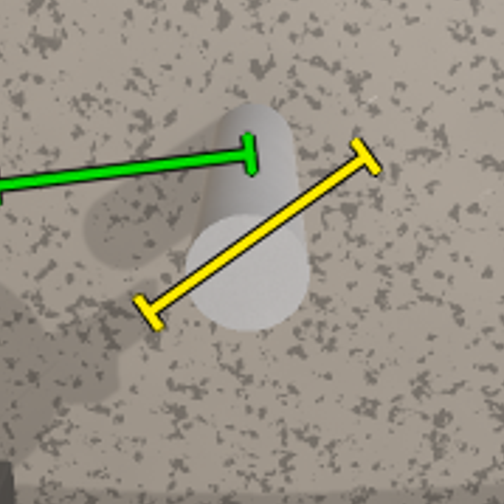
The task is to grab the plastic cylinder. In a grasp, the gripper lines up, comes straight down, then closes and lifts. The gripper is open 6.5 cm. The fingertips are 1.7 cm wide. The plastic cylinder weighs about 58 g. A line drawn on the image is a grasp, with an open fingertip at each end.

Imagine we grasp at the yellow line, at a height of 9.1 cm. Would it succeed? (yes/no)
yes
